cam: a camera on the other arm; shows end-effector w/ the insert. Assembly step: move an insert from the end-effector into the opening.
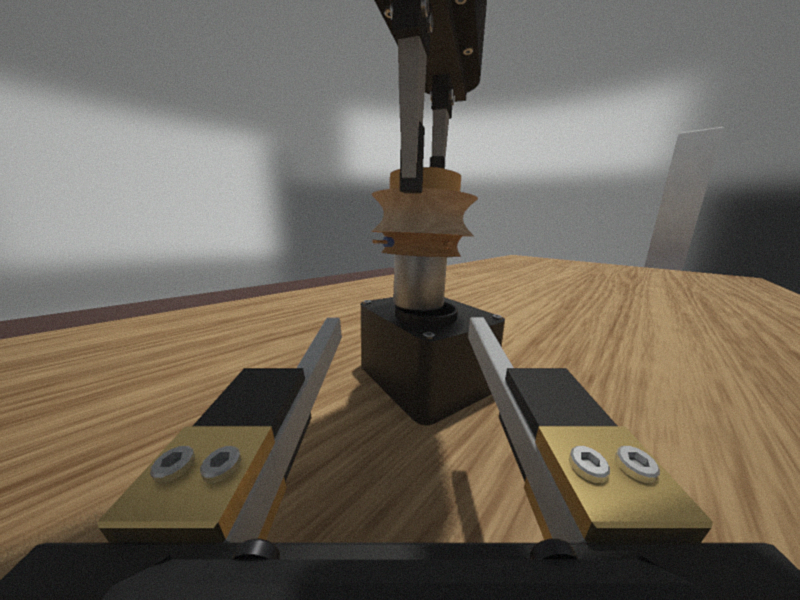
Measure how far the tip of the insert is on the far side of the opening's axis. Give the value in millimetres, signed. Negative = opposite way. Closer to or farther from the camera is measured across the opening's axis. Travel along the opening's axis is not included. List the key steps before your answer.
Lower end at (418, 303), opening at (426, 306)
Gap along the axis ≈ 0.9 mm
Pushed straight in, it lands at (418, 305)
Its miss has a component of 1.2 px away from the camera
Scale that way ≈ 0.49 px/mm
Offset = 1.2 / 0.49 = 2.4 mm
Answer: 2.4
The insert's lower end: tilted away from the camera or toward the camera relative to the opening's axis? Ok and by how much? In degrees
Toward, 3°
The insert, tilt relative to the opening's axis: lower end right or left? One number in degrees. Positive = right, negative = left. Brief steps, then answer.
Lower end at (418, 303)
50 mm back along its center line: (423, 217)
If it were straight, that would be at (421, 217)
The difference has a component of 1.3 px right
At about 1.8 px/mm, that's 1.3 / 1.8 = 0.7 mm
Its top leans asin(0.7 / 50) = 1° that way, so its lower end points left
Answer: -1
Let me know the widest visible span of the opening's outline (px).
54 px
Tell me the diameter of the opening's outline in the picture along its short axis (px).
16 px
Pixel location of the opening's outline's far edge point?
(426, 299)
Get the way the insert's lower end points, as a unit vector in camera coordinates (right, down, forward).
[-0.05, 0.98, 0.20]
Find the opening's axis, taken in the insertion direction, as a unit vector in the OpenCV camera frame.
[-0.03, 0.97, 0.25]
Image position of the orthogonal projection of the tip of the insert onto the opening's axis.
(426, 305)
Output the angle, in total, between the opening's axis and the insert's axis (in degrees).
3°
